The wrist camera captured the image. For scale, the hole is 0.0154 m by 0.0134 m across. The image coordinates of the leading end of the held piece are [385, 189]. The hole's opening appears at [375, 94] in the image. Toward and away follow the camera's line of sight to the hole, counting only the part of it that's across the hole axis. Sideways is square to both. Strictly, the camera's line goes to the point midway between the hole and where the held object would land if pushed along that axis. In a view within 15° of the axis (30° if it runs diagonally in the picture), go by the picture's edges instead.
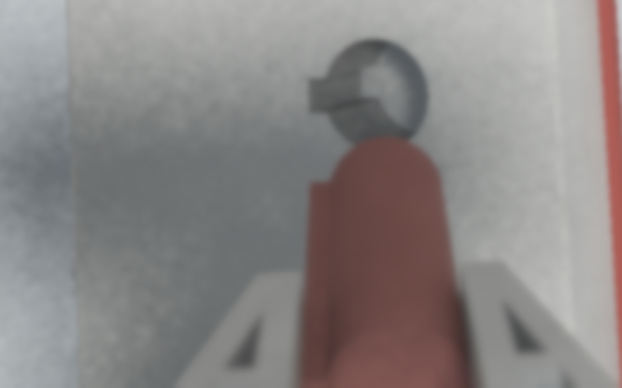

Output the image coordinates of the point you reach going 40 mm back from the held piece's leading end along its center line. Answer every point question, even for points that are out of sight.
[396, 354]
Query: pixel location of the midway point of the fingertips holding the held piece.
[382, 310]
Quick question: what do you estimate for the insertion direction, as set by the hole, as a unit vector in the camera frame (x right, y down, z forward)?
[0.36, 0.07, 0.93]
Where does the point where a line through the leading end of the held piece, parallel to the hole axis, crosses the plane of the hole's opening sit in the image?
[430, 169]
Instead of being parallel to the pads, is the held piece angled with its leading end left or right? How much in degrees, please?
0.0 degrees
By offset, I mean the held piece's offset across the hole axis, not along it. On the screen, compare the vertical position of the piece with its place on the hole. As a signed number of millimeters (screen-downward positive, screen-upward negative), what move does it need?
-10 mm
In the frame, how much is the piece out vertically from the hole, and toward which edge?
10 mm, toward the bottom edge
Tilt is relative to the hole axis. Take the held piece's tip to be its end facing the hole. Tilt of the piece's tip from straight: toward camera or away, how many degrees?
Away, 15.8°
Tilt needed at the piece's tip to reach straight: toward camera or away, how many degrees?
Toward, 15.8°
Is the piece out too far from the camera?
No
